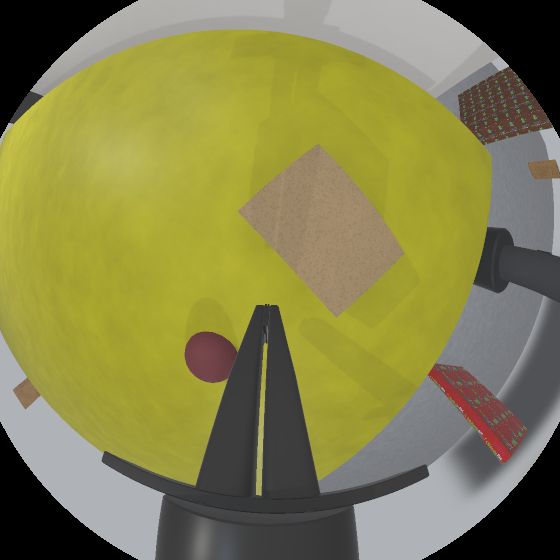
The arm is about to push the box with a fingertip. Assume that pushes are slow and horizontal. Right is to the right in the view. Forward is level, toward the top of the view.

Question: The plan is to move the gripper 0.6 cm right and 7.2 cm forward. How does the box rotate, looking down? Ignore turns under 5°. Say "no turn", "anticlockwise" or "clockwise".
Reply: clockwise

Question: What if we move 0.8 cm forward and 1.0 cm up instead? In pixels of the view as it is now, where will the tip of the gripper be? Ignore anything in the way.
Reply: [266, 308]
